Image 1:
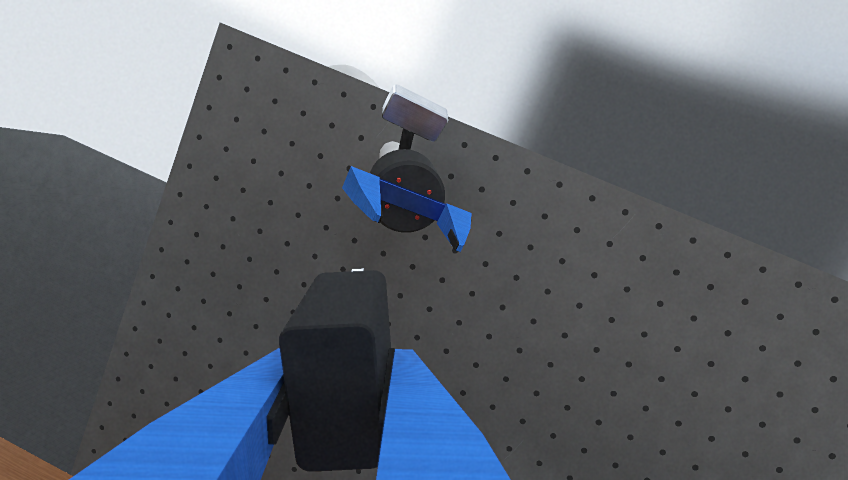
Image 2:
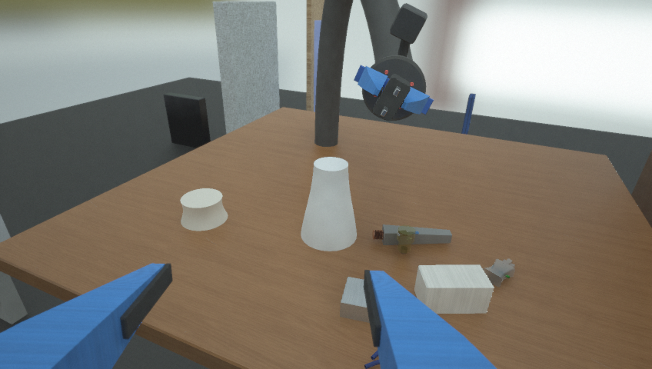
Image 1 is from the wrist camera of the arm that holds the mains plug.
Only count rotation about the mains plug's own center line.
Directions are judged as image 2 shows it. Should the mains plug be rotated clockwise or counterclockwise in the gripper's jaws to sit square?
Counterclockwise
